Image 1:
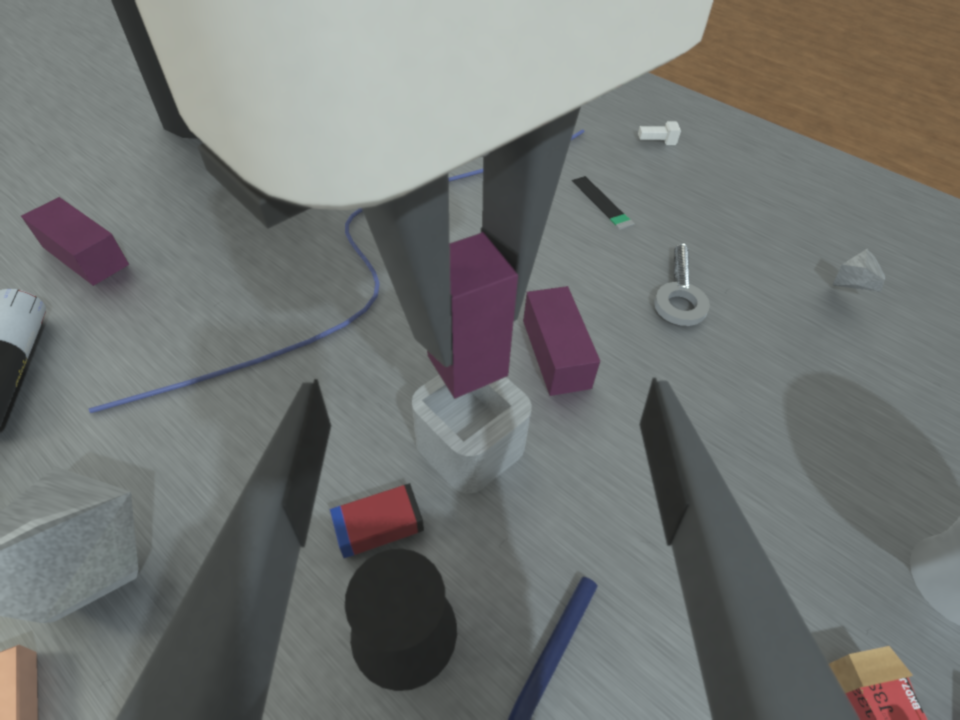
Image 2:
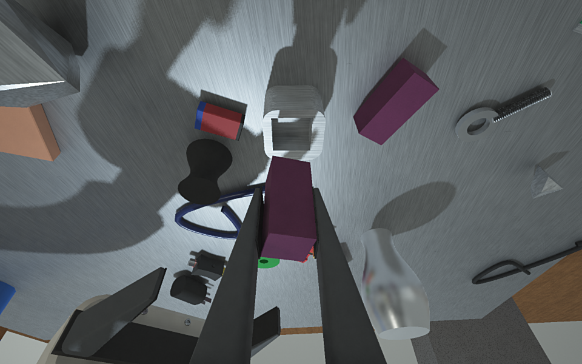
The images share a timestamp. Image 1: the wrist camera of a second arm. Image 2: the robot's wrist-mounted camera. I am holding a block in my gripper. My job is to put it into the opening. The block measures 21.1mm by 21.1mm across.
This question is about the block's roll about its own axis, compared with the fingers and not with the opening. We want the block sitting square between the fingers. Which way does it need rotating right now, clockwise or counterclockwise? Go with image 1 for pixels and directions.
It needs rotating counterclockwise, by 14°.
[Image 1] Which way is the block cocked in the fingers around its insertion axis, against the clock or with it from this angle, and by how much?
With the clock, 14°
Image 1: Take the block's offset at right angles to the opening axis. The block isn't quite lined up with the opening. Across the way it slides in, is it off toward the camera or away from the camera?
toward
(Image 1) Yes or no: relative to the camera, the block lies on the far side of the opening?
No
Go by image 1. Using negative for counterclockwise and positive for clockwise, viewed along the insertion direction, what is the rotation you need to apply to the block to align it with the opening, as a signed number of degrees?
-14°
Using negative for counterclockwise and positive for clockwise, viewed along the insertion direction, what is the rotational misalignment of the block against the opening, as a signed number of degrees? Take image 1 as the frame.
+14°
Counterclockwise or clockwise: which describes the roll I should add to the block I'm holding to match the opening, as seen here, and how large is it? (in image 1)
Counterclockwise, 14°.
